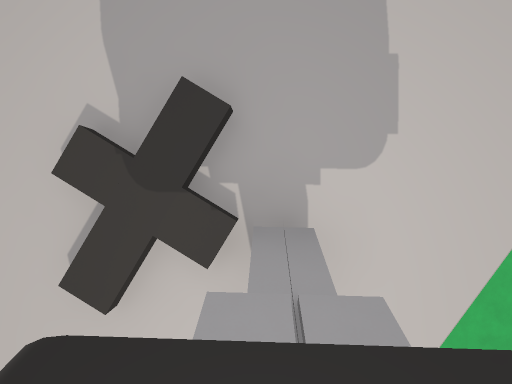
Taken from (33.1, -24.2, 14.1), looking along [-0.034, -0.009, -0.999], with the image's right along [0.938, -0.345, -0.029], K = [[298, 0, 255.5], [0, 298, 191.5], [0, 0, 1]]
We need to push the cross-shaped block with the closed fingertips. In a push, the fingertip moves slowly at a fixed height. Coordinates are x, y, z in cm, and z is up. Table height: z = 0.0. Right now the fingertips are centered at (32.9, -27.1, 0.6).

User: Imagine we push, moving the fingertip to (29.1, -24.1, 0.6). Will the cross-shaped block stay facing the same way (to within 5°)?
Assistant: Yes

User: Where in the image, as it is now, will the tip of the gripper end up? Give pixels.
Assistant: (180, 215)
